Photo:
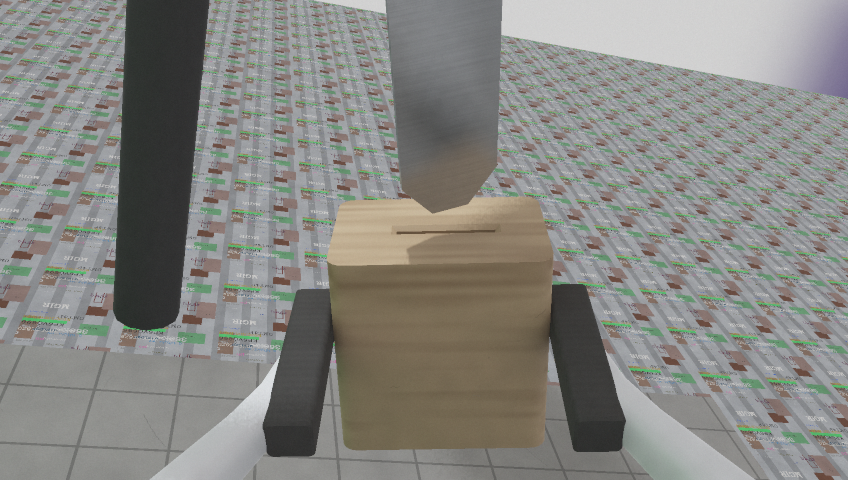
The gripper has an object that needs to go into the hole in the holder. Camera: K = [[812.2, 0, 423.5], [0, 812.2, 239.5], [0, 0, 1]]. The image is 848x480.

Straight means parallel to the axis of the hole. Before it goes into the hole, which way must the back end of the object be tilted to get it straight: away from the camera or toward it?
The back end must be tilted 20° away from the camera.
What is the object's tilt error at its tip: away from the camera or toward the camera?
The tip is off by 20° away from the camera.
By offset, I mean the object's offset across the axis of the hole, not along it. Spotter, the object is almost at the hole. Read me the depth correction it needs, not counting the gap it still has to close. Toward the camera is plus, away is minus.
-2 mm
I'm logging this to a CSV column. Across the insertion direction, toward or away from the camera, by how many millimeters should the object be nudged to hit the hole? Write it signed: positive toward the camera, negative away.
-2
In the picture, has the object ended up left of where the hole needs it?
No
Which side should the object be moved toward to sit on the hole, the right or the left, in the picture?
left
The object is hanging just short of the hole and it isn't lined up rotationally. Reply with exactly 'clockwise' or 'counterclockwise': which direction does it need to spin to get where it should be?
clockwise
